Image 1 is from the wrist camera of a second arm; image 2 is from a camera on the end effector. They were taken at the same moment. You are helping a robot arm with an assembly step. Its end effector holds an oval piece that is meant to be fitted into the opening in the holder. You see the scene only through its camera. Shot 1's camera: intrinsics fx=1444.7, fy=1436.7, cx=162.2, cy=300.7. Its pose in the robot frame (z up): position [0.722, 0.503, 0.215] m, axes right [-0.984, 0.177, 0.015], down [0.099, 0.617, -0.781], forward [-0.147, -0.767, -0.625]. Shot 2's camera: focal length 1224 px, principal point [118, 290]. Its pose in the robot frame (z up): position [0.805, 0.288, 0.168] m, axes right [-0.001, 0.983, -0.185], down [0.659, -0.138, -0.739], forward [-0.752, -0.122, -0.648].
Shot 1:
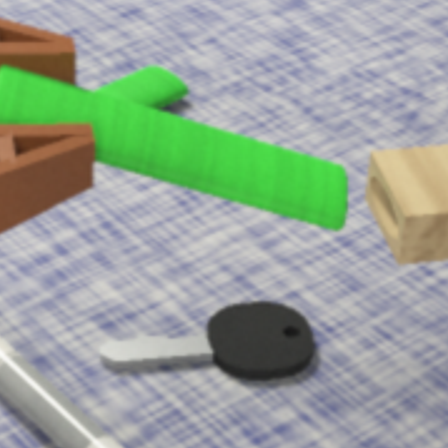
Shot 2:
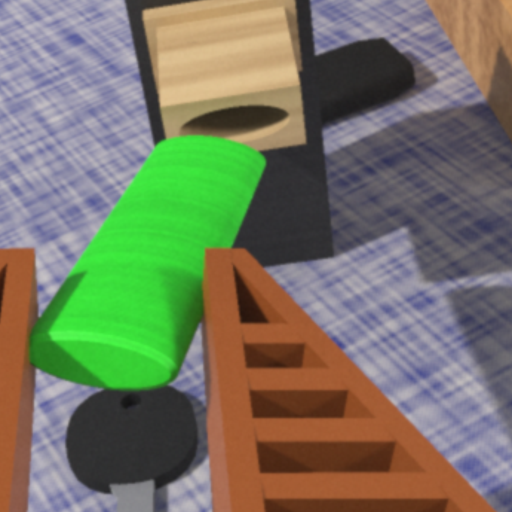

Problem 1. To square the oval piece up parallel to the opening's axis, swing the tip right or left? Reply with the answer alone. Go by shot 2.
left

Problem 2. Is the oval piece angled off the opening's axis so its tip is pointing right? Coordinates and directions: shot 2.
yes

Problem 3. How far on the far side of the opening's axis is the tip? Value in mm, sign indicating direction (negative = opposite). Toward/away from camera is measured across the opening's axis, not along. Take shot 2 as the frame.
0.4

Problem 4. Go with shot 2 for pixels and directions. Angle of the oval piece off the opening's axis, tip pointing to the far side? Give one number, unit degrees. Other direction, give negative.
18

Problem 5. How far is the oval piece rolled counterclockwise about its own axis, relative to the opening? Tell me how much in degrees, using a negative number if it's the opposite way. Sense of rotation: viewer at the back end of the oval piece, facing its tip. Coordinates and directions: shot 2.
-11

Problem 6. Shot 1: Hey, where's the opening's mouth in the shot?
[384, 207]

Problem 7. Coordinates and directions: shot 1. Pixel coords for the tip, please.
[342, 198]

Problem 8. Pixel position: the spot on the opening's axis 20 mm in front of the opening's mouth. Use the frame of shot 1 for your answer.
[283, 216]

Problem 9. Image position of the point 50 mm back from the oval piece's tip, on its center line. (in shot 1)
[96, 126]

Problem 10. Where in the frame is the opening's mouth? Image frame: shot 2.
[233, 125]

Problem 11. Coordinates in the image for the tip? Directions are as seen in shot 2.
[210, 155]

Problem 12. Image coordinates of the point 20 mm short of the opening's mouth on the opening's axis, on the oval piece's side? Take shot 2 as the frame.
[243, 199]

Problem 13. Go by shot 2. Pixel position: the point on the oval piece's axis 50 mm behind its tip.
[138, 286]

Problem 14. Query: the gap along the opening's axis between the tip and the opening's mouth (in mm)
7.0 mm

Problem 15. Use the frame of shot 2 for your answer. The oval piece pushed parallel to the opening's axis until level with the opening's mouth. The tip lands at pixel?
[207, 130]

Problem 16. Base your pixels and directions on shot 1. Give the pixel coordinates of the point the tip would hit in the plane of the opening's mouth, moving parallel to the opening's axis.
[377, 195]

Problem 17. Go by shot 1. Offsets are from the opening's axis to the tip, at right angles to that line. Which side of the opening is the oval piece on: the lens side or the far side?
the far side

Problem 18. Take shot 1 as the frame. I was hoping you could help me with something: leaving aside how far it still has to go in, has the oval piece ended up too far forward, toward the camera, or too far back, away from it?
back
